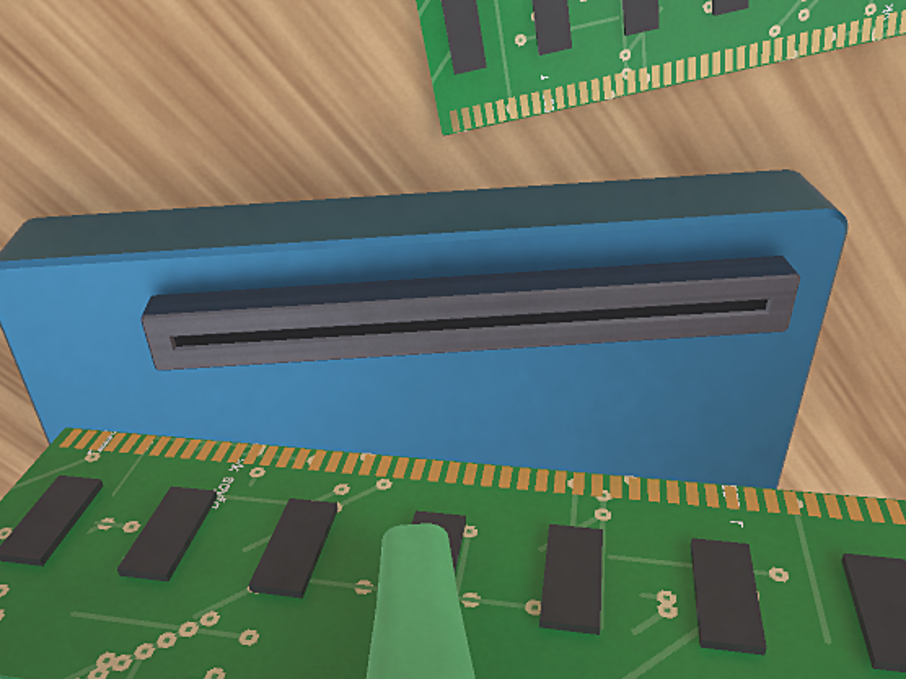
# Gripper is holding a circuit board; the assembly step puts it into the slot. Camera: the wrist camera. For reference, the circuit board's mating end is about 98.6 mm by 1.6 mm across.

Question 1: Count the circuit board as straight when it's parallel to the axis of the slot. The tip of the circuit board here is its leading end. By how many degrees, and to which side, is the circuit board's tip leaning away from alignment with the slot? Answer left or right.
13 degrees, right
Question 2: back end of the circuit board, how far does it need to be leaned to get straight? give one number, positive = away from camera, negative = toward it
+3°
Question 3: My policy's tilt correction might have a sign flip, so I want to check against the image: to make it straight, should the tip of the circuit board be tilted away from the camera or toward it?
The tip should be tilted toward the camera.
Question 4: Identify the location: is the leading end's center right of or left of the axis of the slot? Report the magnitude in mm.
5 mm left
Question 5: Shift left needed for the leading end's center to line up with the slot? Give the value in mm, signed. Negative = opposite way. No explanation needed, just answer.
-5
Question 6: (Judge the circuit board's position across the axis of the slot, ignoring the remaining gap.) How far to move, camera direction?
10 mm away from the camera.
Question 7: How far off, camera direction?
10 mm too close to the camera.
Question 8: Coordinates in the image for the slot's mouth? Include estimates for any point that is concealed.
(470, 325)
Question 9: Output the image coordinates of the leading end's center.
(449, 464)
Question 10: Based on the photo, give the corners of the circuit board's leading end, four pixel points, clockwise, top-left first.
(84, 427), (889, 497), (885, 509), (88, 437)
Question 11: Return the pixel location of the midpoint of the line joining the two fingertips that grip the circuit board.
(420, 595)
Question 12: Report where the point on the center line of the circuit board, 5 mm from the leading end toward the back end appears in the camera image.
(442, 493)
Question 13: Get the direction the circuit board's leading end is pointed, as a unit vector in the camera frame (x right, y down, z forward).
[0.20, -0.57, 0.80]
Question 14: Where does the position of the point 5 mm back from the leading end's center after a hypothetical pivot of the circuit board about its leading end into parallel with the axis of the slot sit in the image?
(452, 494)
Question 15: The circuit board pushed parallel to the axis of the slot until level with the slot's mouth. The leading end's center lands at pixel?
(432, 277)
